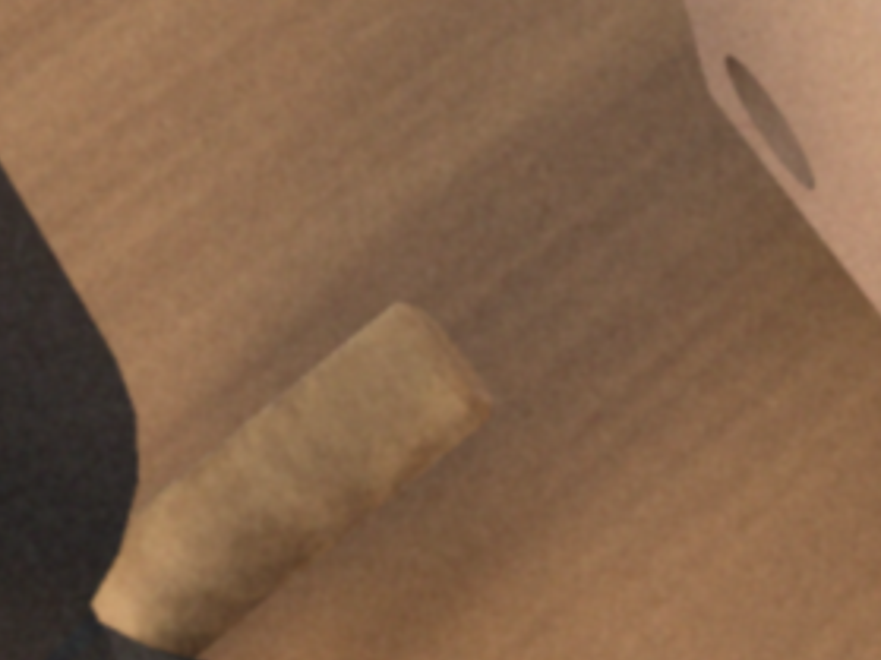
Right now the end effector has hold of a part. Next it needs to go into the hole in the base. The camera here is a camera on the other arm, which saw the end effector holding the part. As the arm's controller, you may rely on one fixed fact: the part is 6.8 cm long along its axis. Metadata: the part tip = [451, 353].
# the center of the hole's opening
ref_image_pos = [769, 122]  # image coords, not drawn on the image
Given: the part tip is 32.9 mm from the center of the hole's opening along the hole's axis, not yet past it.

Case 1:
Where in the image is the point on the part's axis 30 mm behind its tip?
[160, 589]

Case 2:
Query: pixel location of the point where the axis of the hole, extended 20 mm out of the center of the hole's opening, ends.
[573, 249]

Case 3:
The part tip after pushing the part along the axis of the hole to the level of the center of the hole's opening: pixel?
[773, 142]

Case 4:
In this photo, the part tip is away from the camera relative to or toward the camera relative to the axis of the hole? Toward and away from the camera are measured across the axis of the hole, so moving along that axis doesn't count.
away

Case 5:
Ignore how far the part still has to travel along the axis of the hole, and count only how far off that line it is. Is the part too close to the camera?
No.

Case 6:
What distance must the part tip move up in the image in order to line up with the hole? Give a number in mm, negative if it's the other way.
1.7

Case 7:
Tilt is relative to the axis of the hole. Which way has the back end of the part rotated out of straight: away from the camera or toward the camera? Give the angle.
Away from the camera, 9°

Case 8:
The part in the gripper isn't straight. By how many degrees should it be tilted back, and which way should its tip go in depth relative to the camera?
9°, tip away from the camera
